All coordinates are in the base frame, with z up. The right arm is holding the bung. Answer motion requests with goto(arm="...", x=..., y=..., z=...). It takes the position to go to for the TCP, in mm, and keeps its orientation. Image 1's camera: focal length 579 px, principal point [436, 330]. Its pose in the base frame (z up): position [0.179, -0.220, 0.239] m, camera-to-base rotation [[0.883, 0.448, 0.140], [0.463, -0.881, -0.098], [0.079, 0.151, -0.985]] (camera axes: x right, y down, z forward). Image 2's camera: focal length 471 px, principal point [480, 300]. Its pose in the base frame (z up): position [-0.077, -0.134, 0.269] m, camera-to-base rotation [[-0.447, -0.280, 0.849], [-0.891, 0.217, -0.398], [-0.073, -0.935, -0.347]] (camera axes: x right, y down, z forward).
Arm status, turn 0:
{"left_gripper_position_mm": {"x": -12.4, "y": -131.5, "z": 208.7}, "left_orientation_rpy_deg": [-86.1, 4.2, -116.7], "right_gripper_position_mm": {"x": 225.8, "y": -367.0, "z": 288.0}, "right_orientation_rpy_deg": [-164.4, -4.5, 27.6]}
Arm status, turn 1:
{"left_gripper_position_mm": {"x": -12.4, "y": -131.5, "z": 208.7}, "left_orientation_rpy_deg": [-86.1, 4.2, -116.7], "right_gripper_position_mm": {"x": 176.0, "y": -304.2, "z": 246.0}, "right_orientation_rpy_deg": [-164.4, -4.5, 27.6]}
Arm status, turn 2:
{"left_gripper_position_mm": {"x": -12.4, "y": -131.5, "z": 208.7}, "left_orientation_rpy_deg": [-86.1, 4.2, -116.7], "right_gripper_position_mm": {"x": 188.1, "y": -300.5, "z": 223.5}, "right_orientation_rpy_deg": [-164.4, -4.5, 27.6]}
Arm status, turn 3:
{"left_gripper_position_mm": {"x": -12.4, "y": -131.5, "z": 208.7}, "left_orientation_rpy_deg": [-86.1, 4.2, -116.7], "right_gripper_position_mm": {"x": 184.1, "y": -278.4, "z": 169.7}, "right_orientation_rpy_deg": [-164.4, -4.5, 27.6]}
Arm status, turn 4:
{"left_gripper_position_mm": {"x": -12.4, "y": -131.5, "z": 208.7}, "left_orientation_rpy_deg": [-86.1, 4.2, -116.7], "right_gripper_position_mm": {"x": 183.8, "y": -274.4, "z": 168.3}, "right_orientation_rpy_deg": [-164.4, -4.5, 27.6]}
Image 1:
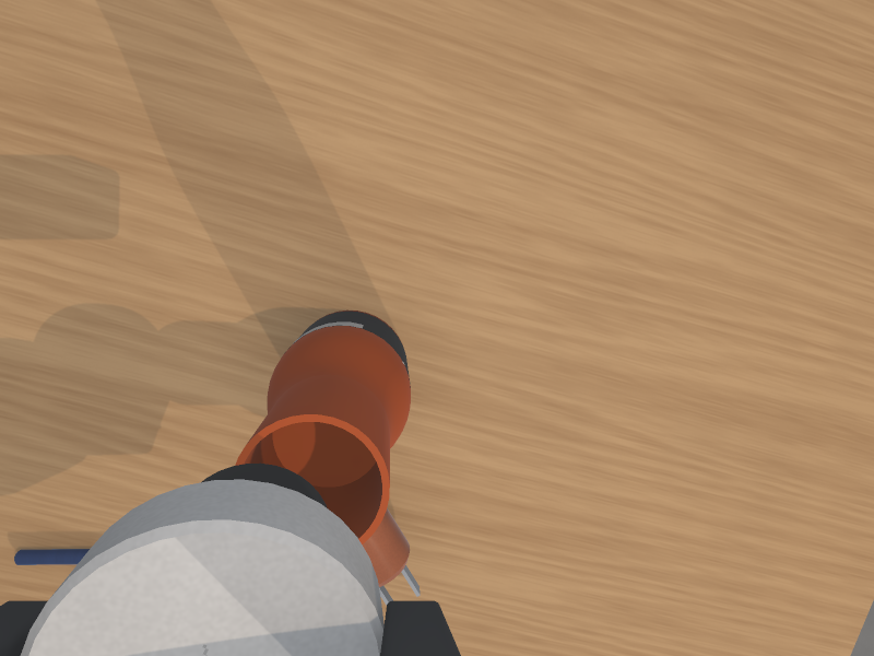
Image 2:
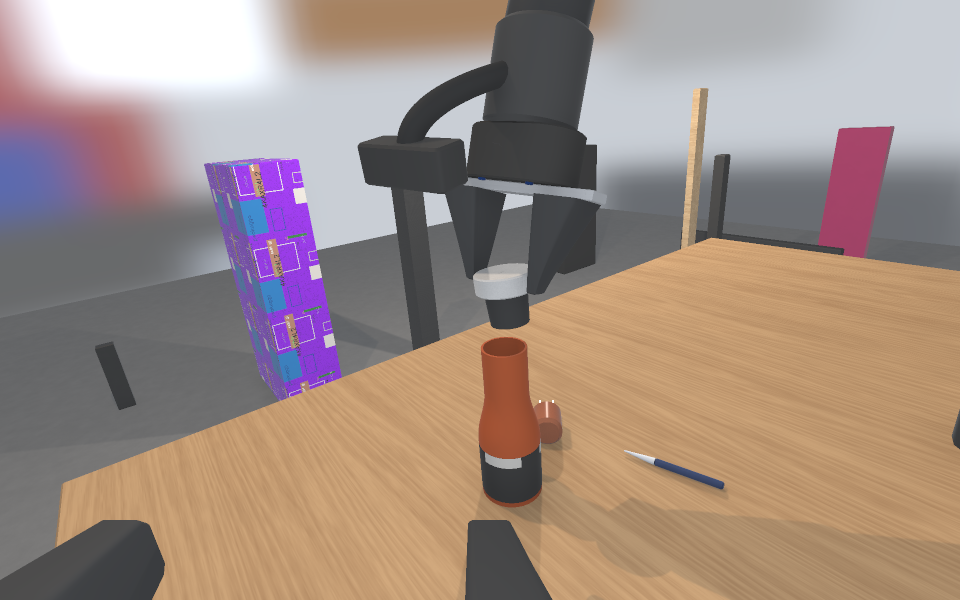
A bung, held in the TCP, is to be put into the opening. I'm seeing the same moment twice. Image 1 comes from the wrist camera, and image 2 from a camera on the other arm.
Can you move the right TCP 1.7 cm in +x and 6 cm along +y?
goto(arm="right", x=200.8, y=-214.4, z=168.3)
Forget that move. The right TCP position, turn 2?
{"x": 188.1, "y": -300.5, "z": 223.5}
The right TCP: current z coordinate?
168.3 mm
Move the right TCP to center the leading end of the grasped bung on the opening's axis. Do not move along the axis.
goto(arm="right", x=190.4, y=-271.9, z=168.3)
